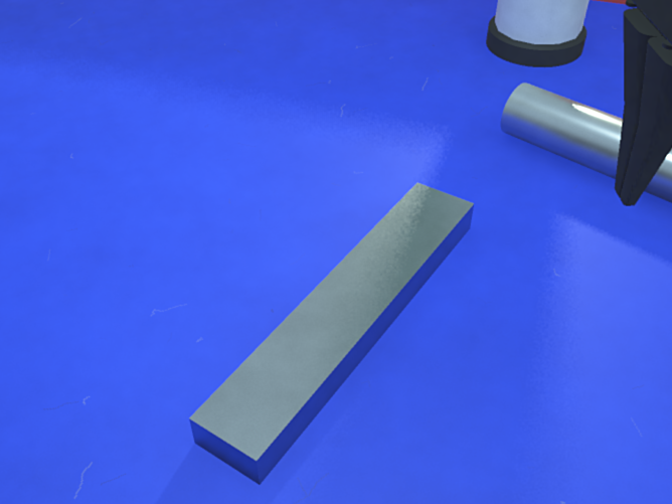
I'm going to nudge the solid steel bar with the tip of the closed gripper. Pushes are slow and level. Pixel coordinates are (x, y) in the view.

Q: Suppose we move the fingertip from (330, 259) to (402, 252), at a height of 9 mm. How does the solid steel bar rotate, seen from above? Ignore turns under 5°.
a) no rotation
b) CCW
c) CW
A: c
